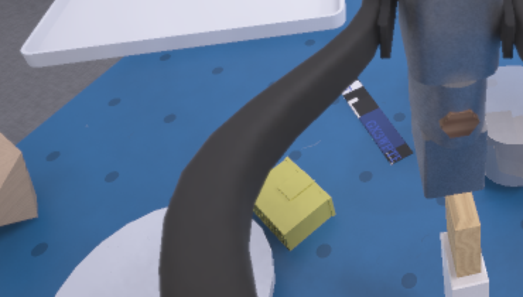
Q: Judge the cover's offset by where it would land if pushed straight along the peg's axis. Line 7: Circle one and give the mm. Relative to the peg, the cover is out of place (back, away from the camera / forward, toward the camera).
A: Forward, toward the camera, 5 mm
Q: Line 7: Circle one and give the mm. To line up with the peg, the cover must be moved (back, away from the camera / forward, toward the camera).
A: Back, away from the camera, 5 mm
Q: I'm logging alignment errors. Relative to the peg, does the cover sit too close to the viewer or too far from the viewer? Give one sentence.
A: It sits too close to the viewer.
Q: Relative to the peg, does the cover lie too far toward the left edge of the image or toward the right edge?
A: It lies too far toward the left edge.
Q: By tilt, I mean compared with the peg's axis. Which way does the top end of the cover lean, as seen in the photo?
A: Right
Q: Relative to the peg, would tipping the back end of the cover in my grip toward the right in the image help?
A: No
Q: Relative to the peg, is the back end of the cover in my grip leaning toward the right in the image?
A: Yes
